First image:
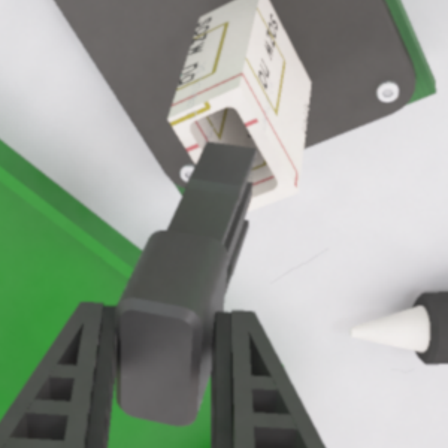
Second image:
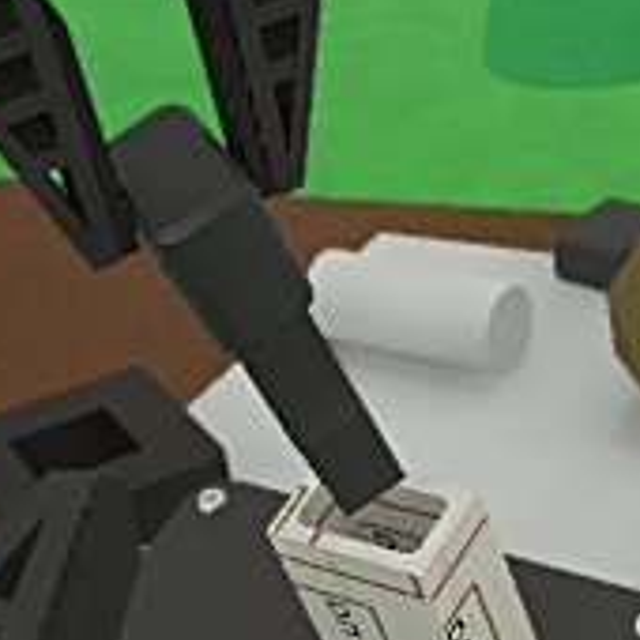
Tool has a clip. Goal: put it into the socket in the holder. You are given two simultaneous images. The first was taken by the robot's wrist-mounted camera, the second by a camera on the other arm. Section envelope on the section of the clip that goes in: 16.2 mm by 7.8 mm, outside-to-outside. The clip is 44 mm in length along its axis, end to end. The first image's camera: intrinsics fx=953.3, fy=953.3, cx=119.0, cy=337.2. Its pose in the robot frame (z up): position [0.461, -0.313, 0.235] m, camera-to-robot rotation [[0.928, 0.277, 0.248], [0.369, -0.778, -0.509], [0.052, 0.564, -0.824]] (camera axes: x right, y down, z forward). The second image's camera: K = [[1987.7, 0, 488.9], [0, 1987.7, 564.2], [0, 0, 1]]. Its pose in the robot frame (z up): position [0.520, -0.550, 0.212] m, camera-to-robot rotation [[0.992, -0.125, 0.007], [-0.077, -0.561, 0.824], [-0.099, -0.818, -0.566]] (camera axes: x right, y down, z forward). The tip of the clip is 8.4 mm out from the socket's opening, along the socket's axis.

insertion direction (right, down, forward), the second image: [0.25, 0.63, 0.73]
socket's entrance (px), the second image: (371, 511)
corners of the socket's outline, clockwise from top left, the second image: (330, 467), (452, 499), (414, 557), (291, 521)
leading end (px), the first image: (228, 185)
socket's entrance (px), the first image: (234, 156)
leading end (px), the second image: (349, 461)
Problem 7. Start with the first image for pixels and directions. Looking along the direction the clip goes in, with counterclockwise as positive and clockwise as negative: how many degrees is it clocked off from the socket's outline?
-31°
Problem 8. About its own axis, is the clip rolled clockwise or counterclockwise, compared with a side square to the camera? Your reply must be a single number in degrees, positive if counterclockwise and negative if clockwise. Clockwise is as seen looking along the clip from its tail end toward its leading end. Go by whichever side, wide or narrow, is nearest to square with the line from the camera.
14
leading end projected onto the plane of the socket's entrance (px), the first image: (234, 157)
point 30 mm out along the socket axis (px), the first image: (209, 271)
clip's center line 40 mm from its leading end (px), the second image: (183, 192)
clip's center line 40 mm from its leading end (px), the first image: (162, 352)
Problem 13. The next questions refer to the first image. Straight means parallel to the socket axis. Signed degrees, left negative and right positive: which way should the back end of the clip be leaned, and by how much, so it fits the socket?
+5°
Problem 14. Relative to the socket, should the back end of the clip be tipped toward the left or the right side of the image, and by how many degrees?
Toward the right side, 5 degrees
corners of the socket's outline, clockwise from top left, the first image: (185, 124), (233, 103), (281, 187), (234, 205)
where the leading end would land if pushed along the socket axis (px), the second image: (371, 511)
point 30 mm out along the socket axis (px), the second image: (283, 318)
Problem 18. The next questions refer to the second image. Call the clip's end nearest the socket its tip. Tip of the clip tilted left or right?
Right
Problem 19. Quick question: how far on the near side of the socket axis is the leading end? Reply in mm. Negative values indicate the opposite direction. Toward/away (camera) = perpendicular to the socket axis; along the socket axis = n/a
0.1
